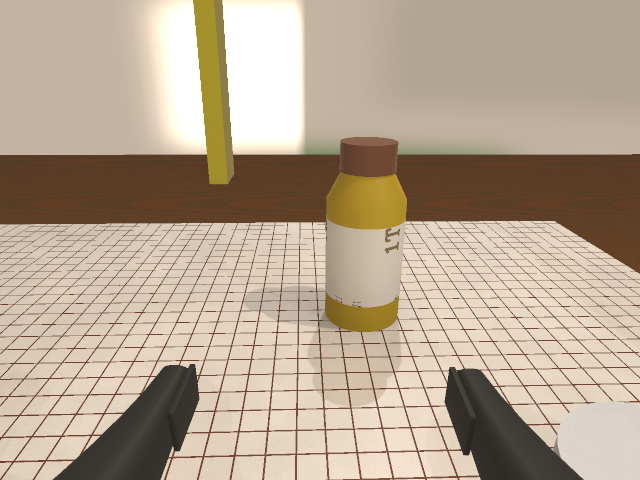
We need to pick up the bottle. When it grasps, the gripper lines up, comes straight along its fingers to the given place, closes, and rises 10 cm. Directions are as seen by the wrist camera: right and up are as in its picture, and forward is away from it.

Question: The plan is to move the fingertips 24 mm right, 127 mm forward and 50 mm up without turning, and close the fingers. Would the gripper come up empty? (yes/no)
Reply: no

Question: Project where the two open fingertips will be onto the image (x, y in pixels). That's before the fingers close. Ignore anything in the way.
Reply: [308, 213] and [422, 214]

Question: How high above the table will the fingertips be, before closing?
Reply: 55 mm
